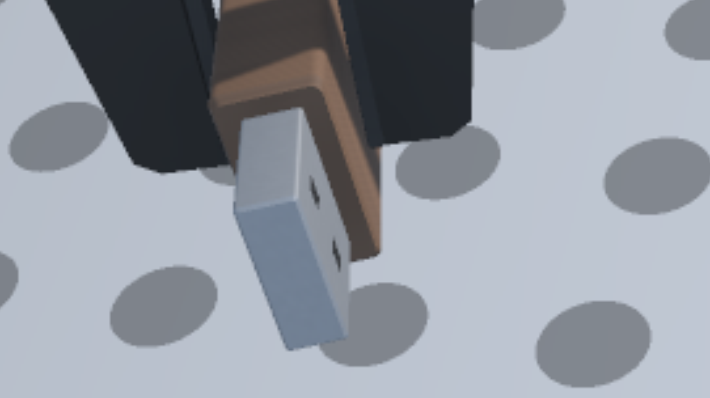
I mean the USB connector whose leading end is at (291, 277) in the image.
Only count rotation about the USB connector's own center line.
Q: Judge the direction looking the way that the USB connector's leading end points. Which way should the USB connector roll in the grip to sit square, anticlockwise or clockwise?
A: Anticlockwise
